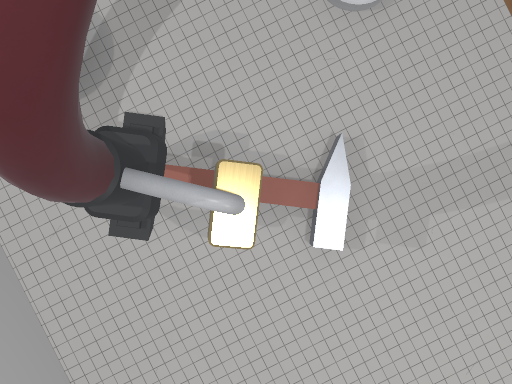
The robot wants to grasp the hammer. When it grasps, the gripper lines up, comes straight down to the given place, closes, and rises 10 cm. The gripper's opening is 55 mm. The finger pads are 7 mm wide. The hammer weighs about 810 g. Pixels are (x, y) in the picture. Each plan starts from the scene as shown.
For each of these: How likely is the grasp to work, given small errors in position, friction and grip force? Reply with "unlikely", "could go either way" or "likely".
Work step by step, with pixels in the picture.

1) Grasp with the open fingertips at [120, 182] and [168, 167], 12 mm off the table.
Way in: a finger hits the hammer at [167, 164].
Answer: unlikely

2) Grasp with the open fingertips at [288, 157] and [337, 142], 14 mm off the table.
Way in: a finger hits the hammer at [339, 137].
Answer: unlikely
